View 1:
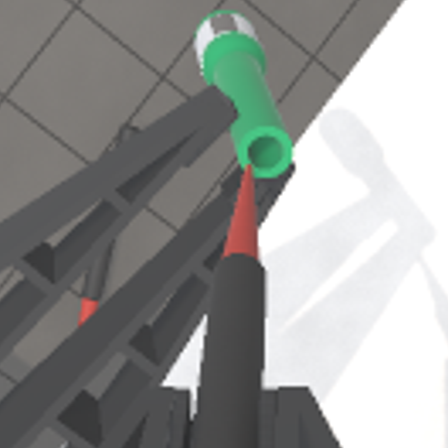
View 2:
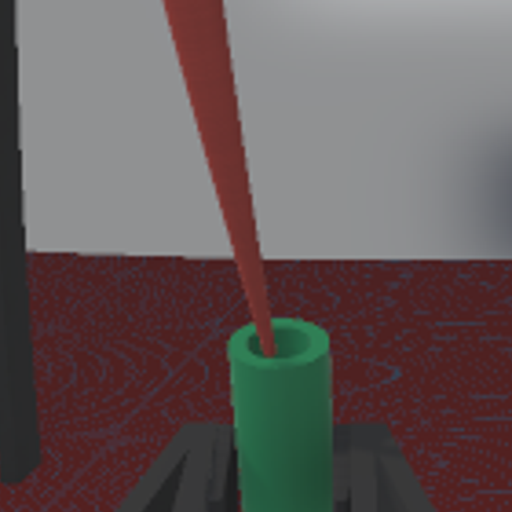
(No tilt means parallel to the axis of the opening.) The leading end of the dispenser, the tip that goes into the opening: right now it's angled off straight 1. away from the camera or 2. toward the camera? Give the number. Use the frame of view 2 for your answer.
1
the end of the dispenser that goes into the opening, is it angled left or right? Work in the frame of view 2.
right
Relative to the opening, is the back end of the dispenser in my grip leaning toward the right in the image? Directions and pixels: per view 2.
No
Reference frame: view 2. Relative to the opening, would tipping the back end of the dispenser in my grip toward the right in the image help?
Yes
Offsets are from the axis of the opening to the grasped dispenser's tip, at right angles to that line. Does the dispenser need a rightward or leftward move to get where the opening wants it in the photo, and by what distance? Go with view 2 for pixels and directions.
Rightward, 0.9 mm
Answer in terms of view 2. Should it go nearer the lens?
No
